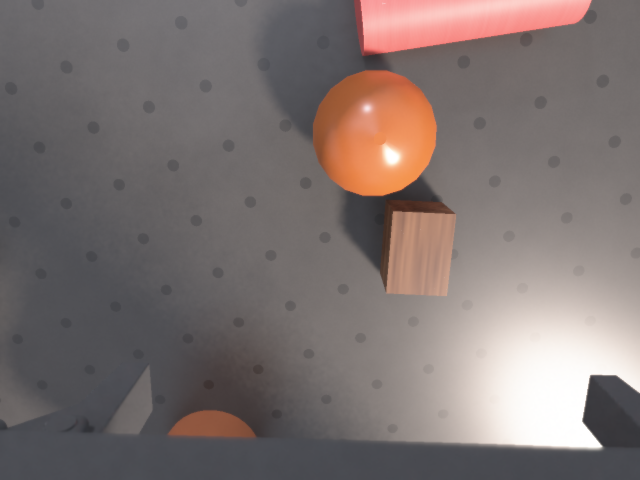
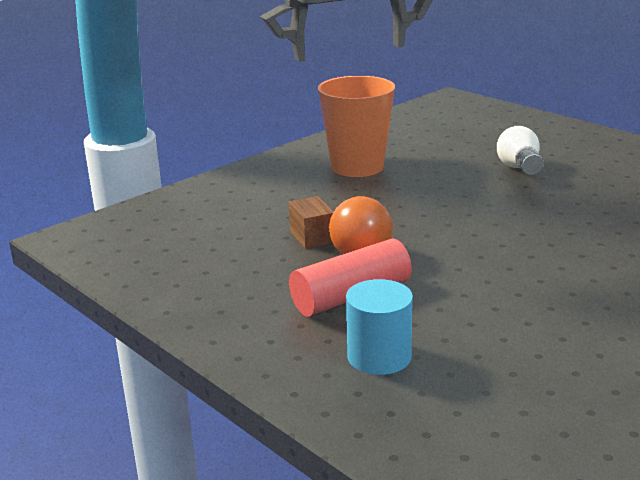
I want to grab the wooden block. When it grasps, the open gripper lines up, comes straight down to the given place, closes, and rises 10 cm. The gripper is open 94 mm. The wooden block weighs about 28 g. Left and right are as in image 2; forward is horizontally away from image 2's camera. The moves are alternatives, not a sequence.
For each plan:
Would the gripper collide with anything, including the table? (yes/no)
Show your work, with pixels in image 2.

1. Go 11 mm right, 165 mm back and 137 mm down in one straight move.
Path of the gripper's tip: (350, 52) to (372, 267)
Height above the table: 188 mm to 51 mm
Nothing is in the way.
Answer: no

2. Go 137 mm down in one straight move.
Path of the gripper's tip: (350, 52) to (352, 188)
Height above the table: 188 mm to 50 mm
Nothing is in the way.
Answer: no

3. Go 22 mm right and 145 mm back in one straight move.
Path of the gripper's tip: (350, 52) to (384, 100)
Height above the table: 188 mm to 188 mm
Nothing is in the way.
Answer: no
